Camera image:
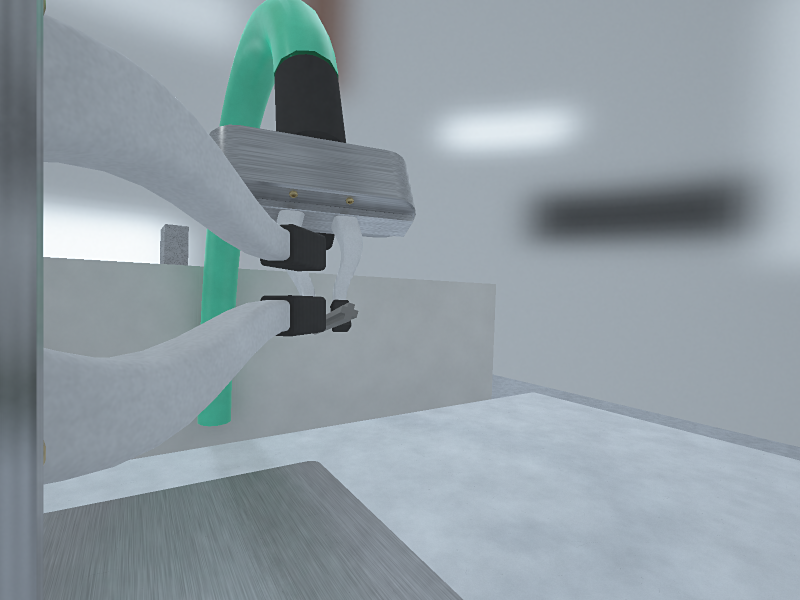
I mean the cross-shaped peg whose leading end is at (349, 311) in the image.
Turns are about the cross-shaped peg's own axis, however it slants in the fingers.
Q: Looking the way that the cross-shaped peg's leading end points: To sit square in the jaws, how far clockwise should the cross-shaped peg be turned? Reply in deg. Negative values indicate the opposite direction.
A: 17
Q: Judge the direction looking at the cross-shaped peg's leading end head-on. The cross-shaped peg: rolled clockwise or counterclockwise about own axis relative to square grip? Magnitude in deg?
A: 17° clockwise
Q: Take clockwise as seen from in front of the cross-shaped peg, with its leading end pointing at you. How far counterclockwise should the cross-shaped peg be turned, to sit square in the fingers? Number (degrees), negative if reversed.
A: 17
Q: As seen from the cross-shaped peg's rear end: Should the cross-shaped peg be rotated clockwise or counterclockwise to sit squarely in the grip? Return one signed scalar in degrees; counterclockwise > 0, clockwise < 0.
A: -17
